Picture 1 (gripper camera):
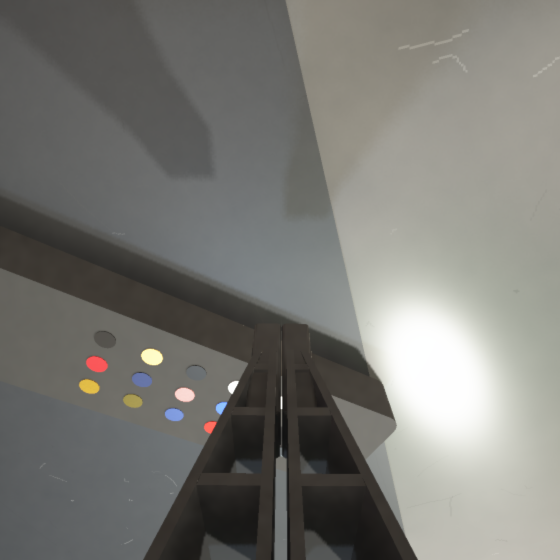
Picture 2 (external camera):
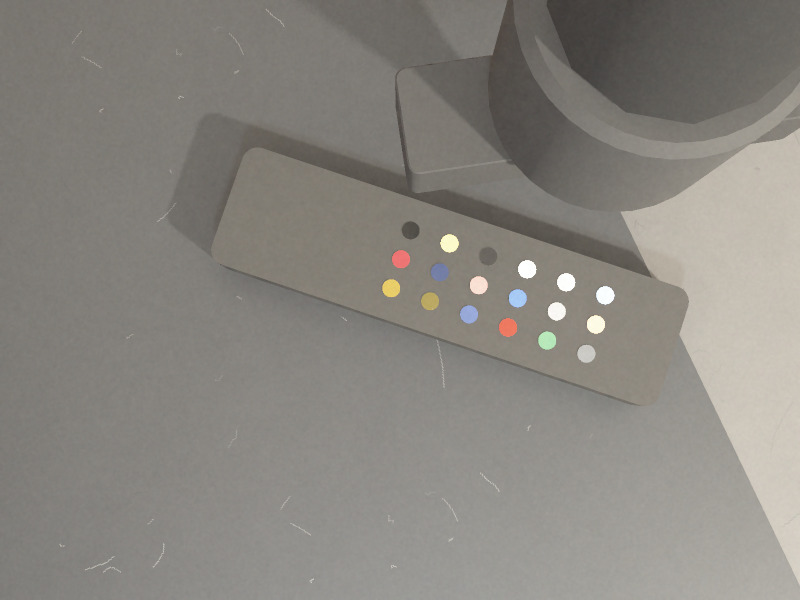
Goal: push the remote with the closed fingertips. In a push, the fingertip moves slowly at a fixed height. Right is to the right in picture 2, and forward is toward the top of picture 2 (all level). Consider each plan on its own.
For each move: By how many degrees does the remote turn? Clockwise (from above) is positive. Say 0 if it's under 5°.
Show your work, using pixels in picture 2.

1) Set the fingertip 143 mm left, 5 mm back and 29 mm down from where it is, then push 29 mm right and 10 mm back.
Center of mass: (448, 278)
Path: (193, 191) to (266, 216)
Looking along the push, its line passes 1 mm left of the center of mass.
That leaves almost no lever to turn it.
Answer: 0

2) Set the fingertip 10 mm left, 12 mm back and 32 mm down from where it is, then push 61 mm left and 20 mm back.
Center of mass: (448, 278)
Path: (524, 210) to (372, 259)
Looking along the push, its line passes 17 mm right of the center of mass.
Pushing on the right turns it counterclockwise.
Answer: -15

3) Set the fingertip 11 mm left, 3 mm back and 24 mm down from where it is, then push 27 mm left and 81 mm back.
Center of mass: (448, 278)
Path: (522, 184) to (454, 387)
Looking along the push, its line passes 16 mm left of the center of mass.
Pushing on the left turns it clockwise.
Answer: 41

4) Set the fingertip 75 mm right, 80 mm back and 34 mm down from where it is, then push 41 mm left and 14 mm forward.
Center of mass: (448, 278)
Path: (737, 378) to (634, 343)
Looking along the push, its line passes 1 mm left of the center of mass.
That leaves almost no lever to turn it.
Answer: 0

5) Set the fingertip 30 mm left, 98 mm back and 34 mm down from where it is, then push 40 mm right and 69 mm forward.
Center of mass: (448, 278)
Path: (474, 424) to (572, 252)
Looking along the push, its line passes 38 mm right of the center of mass.
Pushing on the right turns it counterclockwise.
Answer: -33
